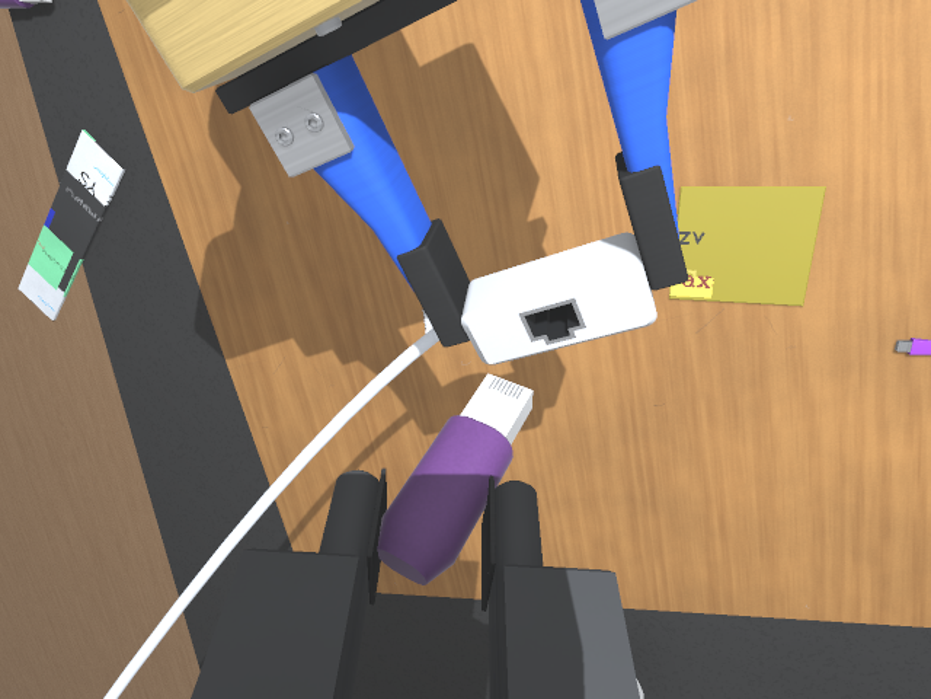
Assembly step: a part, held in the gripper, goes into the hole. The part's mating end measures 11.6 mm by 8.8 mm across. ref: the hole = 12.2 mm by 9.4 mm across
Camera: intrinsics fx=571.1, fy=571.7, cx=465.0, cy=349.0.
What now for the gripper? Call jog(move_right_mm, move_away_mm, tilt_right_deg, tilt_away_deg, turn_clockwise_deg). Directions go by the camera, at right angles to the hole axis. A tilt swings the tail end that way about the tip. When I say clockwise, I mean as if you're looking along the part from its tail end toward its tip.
jog(9.0, -8.5, 22, -9, -23)
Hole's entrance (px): (552, 320)
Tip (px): (510, 389)
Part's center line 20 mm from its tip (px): (470, 455)
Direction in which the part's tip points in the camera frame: [0.48, -0.67, 0.56]
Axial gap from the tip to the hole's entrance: 16.8 mm
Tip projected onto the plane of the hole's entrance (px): (515, 345)
